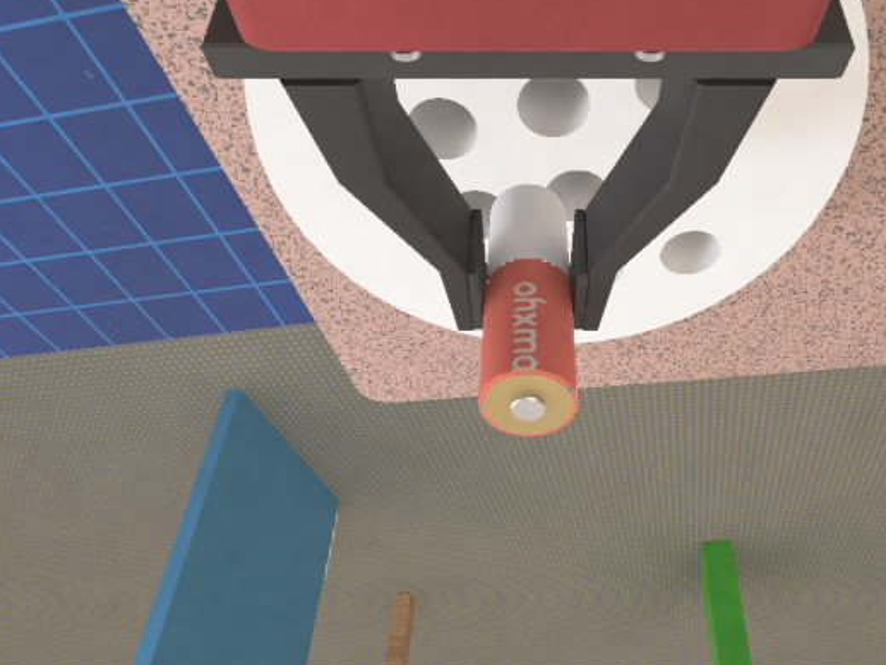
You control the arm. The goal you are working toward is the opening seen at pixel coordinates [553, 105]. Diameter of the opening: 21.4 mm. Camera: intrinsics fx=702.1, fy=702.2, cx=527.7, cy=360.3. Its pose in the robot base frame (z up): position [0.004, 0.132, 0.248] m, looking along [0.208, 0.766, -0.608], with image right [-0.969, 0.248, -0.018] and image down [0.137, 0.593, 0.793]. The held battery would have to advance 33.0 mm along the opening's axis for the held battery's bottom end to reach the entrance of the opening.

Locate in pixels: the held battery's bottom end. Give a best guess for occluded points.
(528,216)

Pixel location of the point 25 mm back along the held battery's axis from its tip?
(528,272)

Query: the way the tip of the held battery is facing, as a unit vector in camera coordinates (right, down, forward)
[0.00, -0.71, 0.71]

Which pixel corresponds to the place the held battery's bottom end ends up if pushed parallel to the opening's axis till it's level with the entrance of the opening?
(530,144)

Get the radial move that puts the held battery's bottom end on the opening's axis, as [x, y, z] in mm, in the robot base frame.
[-9.9, -11.3, 0.0]

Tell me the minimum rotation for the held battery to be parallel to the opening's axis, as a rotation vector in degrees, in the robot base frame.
[-7, 3, 0]

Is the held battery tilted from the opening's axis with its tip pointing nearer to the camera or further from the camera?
further

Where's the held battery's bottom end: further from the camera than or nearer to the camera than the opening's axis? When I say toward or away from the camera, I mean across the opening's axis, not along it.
further

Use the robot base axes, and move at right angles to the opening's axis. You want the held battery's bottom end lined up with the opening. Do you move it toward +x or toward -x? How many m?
0.0099 m -x

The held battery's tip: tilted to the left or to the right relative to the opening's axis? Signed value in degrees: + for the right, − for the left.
-1

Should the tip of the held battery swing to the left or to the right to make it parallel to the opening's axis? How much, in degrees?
1° right

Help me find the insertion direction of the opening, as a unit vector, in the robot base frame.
[0.00, 0.00, -1.00]

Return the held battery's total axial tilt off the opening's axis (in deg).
8
